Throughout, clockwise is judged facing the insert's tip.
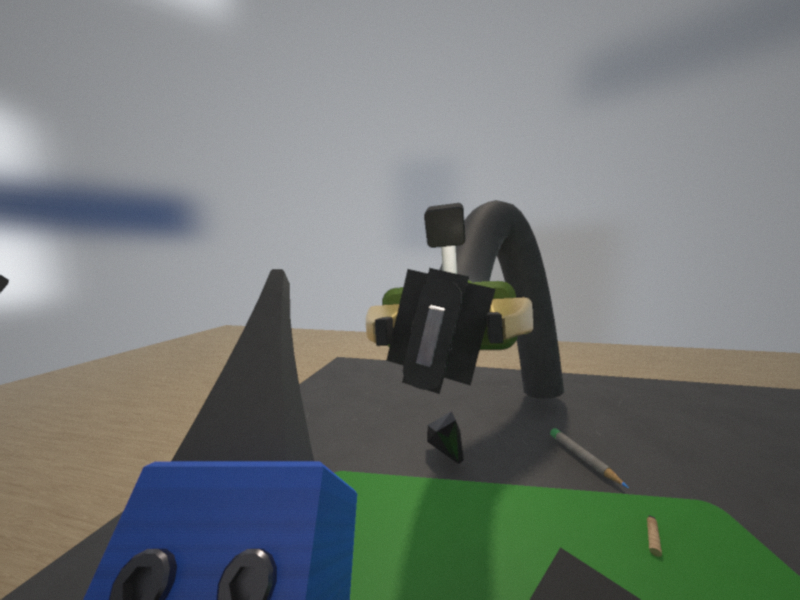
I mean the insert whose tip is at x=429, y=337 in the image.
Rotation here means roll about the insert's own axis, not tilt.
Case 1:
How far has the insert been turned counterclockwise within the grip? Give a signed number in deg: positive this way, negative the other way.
-17
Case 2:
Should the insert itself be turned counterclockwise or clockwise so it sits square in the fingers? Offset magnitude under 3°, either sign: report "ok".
Counterclockwise
